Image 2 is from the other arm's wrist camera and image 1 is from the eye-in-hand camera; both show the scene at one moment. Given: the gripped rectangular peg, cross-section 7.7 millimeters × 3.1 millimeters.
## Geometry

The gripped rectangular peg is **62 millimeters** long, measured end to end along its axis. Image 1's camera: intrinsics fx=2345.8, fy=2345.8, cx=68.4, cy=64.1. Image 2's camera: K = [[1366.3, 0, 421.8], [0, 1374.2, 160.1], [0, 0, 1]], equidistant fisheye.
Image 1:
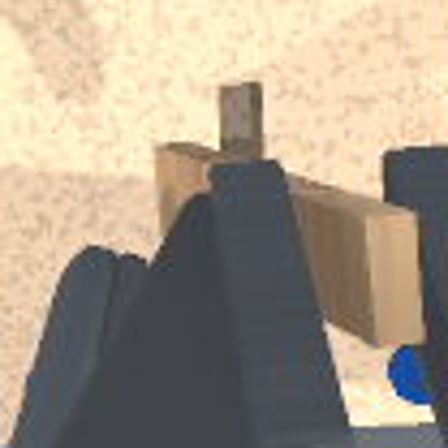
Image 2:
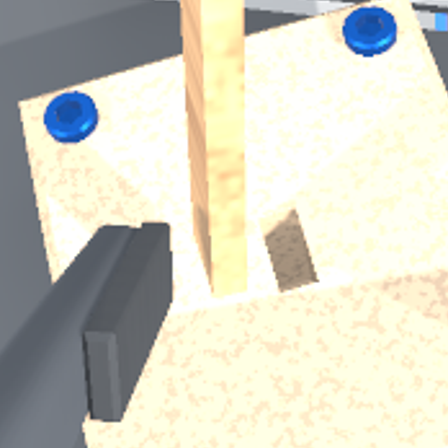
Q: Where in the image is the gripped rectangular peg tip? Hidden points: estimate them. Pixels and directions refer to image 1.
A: x=173, y=188
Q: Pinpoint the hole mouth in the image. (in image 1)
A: x=241, y=130
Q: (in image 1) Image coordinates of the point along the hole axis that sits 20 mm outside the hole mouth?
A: x=260, y=187
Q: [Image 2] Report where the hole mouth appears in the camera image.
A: x=287, y=249
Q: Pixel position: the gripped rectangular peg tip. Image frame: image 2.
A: x=219, y=261
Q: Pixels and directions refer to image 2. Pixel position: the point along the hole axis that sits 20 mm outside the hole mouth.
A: x=259, y=133
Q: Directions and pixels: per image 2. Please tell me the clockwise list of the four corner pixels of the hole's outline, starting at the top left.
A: x=257, y=218, x=295, y=207, x=319, y=281, x=280, y=293
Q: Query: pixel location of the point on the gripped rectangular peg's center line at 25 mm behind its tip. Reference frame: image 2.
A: x=212, y=53
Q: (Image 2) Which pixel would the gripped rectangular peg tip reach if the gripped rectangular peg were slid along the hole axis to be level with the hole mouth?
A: x=231, y=296
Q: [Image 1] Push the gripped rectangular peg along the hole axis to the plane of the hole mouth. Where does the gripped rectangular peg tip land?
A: x=170, y=168
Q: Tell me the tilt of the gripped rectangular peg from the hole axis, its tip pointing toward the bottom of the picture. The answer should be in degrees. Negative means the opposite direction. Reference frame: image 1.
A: 9
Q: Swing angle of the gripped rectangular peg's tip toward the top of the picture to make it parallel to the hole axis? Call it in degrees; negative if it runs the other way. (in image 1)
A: 9
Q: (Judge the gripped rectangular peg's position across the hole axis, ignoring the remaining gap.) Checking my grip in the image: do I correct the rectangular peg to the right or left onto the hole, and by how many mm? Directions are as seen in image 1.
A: Right, 6.2 mm
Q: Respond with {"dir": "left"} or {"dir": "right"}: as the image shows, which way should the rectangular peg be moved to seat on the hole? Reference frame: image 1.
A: {"dir": "right"}
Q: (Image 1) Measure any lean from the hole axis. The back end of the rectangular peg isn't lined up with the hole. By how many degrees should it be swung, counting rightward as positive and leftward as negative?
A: -9°
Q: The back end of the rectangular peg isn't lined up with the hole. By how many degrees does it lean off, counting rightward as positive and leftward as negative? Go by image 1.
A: +9°
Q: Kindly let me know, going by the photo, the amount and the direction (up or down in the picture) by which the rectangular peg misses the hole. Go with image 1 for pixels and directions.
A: Down, 3.4 mm
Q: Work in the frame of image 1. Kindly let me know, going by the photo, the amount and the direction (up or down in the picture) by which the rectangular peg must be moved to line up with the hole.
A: Up, 3.4 mm
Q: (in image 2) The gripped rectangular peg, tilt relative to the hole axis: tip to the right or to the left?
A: Left
